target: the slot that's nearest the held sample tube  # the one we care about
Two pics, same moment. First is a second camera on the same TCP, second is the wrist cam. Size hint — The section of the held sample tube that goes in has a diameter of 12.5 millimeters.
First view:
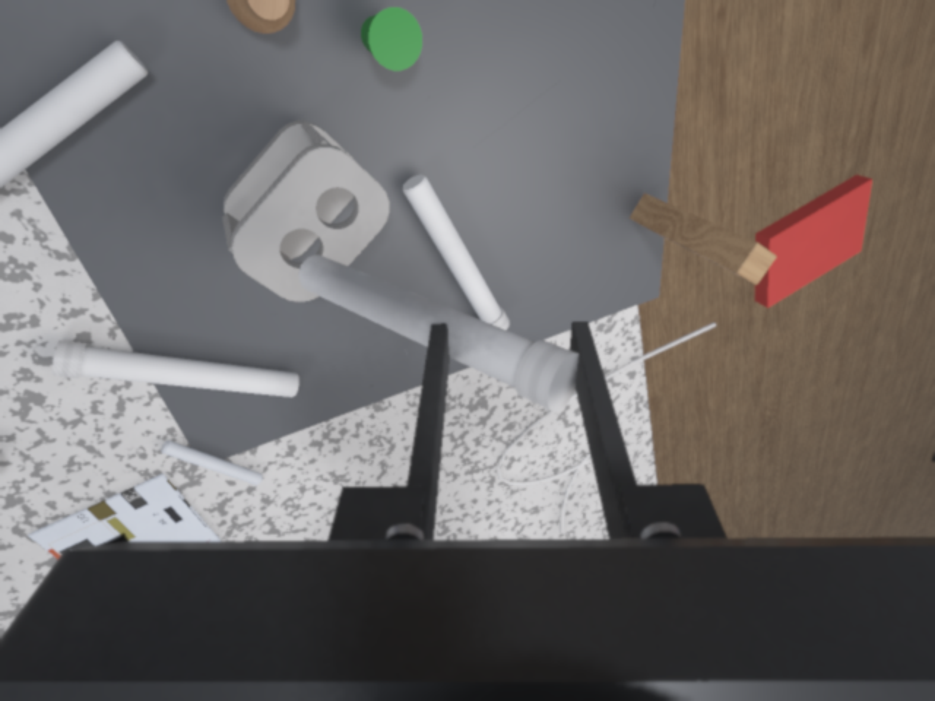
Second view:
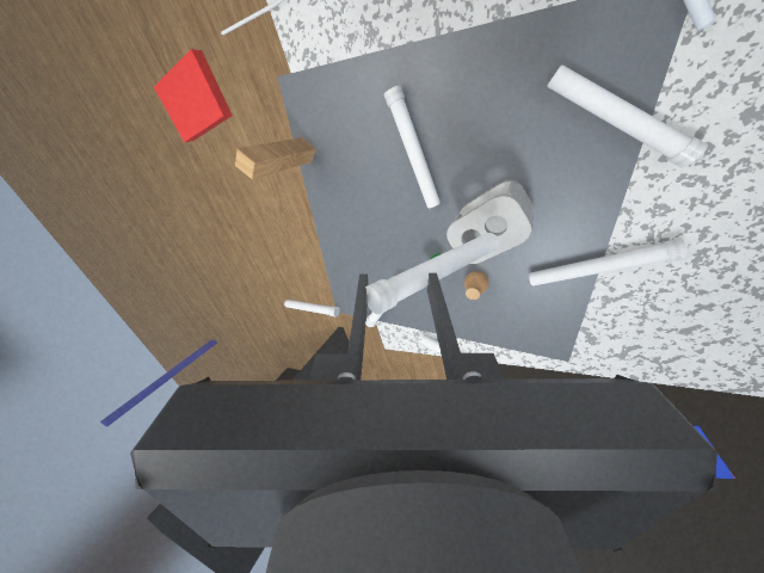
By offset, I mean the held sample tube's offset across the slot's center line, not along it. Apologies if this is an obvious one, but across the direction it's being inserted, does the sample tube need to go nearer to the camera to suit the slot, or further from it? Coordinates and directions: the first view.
further
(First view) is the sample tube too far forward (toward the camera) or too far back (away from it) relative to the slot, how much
too far forward, 1 mm
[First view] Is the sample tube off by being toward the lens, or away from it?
Toward the lens, 1 mm.
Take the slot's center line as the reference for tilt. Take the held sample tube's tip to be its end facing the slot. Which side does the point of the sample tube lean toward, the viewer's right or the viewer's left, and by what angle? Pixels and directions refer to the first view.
The viewer's left, 25.0°
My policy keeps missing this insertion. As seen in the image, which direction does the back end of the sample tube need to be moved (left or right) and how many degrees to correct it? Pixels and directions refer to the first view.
Left, 25.0 degrees
